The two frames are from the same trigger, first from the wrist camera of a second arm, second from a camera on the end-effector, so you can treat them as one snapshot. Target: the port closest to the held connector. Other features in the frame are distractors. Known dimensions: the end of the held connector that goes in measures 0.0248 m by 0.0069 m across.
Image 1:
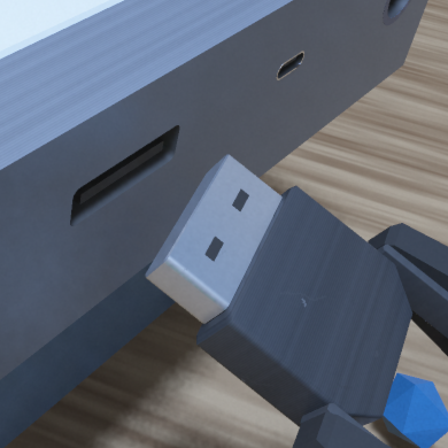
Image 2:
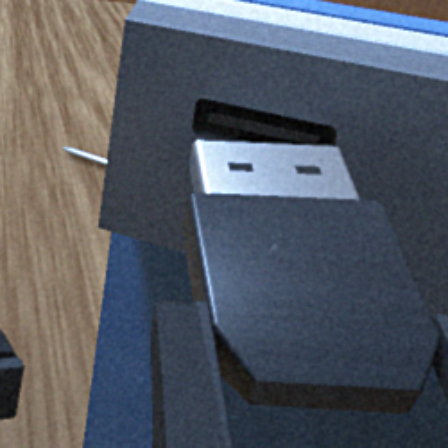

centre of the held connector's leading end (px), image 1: x=187, y=212
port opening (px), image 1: x=127, y=173
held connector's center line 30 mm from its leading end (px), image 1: x=345, y=338
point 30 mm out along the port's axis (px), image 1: x=291, y=280
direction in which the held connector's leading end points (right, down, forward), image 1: [-0.78, -0.62, 0.01]
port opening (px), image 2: x=262, y=130
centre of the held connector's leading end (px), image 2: x=262, y=155
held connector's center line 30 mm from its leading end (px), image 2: x=315, y=338
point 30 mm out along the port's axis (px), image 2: x=265, y=209
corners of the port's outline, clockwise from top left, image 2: x=196, y=96, x=338, y=127, x=331, y=166, x=190, y=133
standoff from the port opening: 11.9 mm
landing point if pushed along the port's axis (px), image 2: x=261, y=129
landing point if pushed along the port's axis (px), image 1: x=127, y=172
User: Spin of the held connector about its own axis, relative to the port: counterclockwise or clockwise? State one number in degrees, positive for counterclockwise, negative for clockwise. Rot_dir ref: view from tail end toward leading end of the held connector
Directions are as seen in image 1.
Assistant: 1
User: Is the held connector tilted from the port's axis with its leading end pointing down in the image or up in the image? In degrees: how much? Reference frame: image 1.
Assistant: up, 6°
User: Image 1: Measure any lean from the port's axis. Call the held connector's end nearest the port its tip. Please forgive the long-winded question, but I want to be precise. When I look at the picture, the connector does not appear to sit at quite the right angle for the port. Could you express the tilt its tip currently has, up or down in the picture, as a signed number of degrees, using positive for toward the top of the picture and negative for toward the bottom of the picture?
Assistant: +6°
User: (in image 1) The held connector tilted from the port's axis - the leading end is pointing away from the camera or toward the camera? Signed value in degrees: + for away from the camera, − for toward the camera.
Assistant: -30
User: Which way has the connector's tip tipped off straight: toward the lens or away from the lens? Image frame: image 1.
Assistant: Toward the lens, by 30°.
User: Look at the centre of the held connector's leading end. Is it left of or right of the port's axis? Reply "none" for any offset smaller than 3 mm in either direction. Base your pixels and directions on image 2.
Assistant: none
